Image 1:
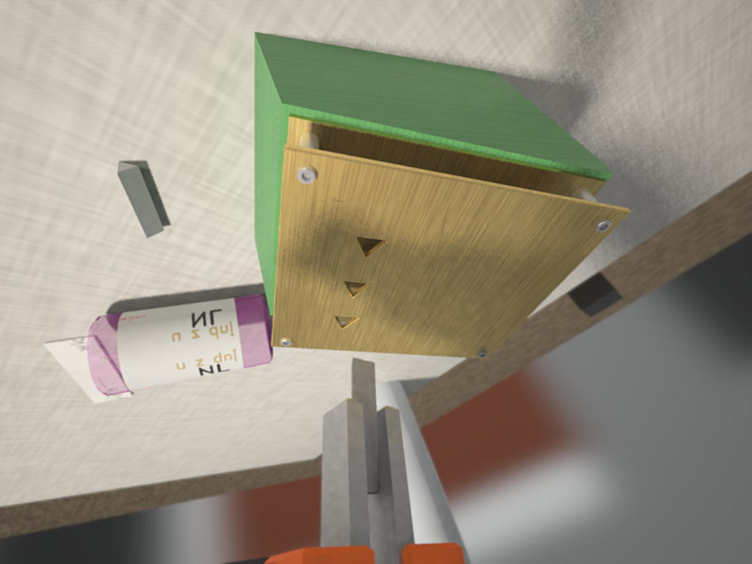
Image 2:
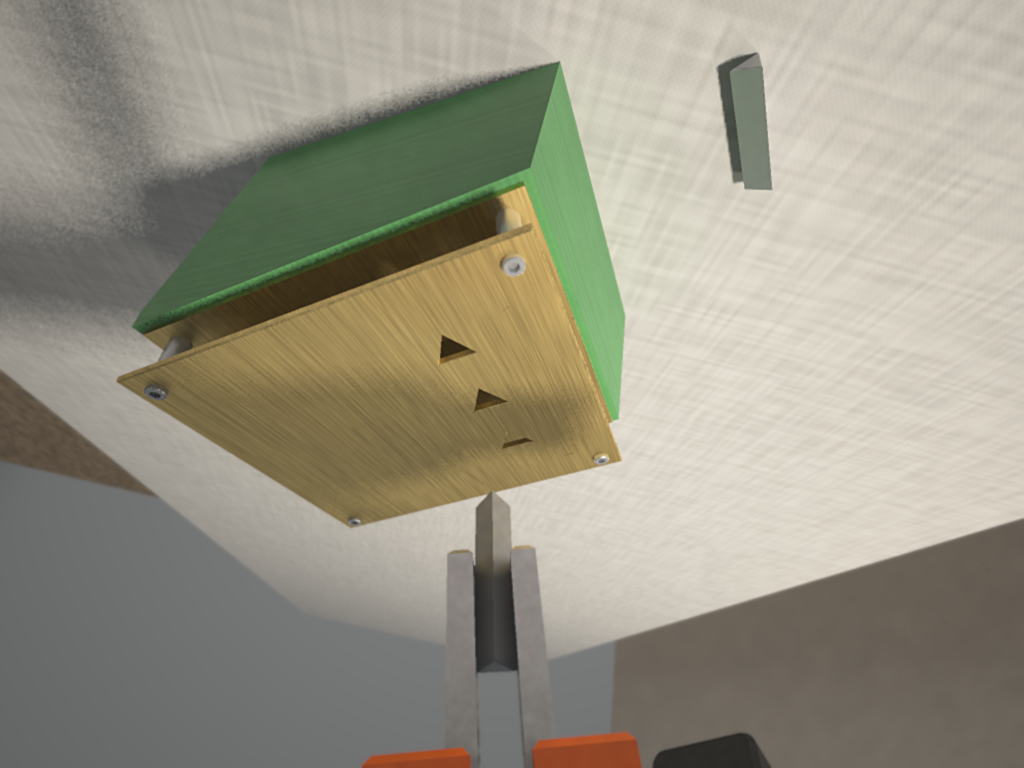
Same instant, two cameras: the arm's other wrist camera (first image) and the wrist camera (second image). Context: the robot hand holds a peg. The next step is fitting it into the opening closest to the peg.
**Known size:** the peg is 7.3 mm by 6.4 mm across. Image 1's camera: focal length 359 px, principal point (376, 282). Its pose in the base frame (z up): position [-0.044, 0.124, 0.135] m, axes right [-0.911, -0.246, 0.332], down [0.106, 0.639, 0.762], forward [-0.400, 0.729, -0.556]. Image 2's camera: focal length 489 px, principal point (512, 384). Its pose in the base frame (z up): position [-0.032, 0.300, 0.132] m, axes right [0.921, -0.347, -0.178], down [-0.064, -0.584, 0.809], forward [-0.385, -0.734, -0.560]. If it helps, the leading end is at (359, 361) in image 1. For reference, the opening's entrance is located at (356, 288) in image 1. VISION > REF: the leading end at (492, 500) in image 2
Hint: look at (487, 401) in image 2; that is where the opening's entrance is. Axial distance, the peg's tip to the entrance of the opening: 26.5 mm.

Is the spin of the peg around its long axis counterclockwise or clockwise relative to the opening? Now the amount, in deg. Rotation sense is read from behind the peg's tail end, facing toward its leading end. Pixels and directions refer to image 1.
clockwise, 21 deg
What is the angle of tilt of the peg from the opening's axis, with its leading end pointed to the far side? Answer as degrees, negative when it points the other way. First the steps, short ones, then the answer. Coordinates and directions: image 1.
If it were straight, the peg would be seen about 62° from end-on
It's seen about 69° from end-on
Its tail end leans 69 - 62 = 7° to the far side, so its leading end points to the near side
Final answer: -7
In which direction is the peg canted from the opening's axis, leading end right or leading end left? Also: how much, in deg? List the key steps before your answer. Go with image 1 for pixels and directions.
Leading end at (359, 361)
10 mm back along its center line: (360, 398)
If it were straight, that would be at (361, 396)
The difference has a component of 1.2 px left
At about 3.82 px/mm, that's 1.2 / 3.82 = 0.3 mm
Its tail end leans asin(0.3 / 10) = 2° that way, so its leading end points right
Final answer: right, 2 deg
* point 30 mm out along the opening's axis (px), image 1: (360, 373)
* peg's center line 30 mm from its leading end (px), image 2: (494, 656)
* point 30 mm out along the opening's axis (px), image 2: (493, 515)
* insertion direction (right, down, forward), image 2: [-0.08, -0.76, 0.64]
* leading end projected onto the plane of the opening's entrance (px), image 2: (487, 401)
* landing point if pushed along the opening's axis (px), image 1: (355, 288)
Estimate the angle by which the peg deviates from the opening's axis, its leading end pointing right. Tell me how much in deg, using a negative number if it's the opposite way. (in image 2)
+2
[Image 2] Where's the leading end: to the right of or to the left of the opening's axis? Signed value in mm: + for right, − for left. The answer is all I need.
0.0
